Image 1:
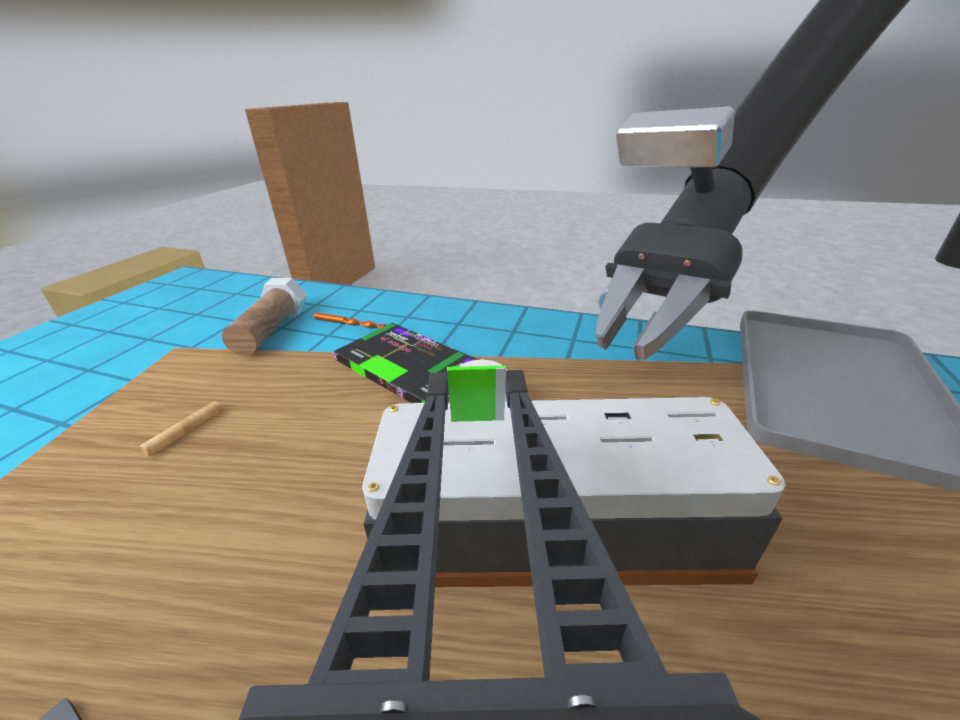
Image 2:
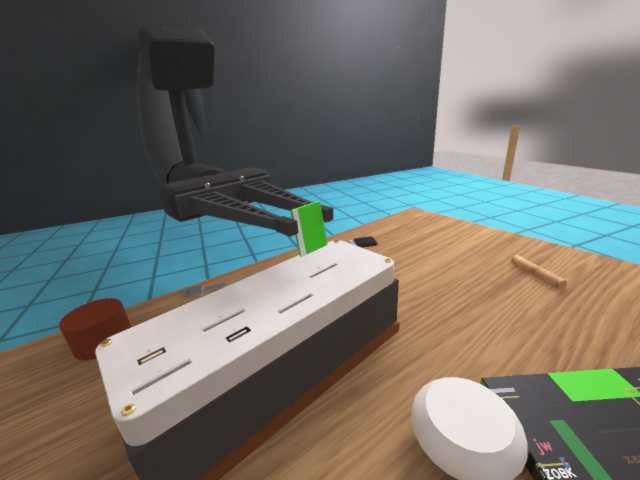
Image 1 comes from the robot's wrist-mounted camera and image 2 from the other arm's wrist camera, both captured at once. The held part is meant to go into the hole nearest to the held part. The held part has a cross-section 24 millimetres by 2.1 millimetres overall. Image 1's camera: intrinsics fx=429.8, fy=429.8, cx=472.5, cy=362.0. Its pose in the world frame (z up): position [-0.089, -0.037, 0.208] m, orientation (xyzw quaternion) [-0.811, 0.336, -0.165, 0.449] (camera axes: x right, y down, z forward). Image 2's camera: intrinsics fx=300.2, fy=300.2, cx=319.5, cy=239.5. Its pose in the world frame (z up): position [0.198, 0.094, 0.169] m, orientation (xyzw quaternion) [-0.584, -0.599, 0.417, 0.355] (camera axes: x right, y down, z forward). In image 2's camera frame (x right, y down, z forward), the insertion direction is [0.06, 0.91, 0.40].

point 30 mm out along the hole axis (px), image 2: (320, 231)
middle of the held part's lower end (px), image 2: (314, 250)
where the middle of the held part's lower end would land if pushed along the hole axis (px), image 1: (478, 445)
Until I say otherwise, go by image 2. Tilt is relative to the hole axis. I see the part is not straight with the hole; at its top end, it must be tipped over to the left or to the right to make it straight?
It must be tipped to the right.
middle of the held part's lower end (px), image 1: (477, 419)
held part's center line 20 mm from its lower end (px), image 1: (476, 388)
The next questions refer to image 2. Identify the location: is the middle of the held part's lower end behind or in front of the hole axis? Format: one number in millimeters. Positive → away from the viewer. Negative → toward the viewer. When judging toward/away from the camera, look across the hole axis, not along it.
-1
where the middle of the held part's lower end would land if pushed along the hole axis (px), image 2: (315, 271)
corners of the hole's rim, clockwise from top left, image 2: (309, 275), (334, 263), (336, 264), (311, 277)
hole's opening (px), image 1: (468, 442)
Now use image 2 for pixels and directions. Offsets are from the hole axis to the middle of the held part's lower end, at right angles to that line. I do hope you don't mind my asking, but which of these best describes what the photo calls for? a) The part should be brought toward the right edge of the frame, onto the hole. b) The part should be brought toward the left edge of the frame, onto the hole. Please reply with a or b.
a
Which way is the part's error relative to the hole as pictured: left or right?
Left
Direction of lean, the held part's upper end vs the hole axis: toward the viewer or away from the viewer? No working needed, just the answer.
away
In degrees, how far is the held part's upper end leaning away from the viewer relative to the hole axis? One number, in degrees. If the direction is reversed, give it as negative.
6
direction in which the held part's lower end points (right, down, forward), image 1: [0.02, 0.75, 0.66]
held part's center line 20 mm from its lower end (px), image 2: (308, 222)
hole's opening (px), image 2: (323, 270)
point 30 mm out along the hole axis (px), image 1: (465, 392)
